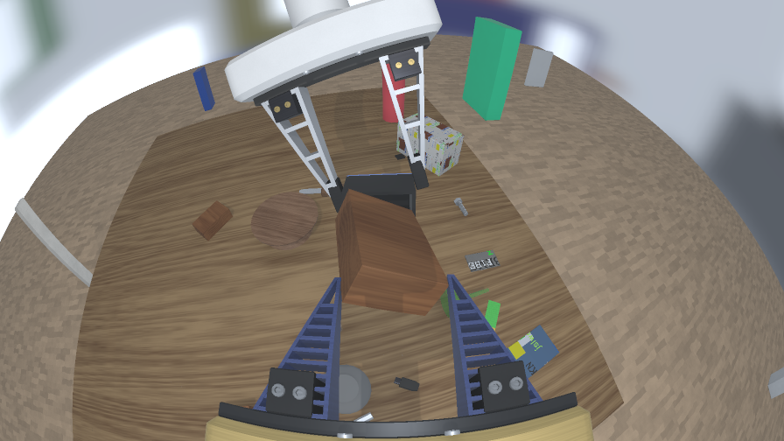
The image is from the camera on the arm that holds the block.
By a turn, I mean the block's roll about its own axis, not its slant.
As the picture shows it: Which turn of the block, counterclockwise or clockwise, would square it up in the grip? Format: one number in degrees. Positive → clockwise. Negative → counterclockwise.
-28
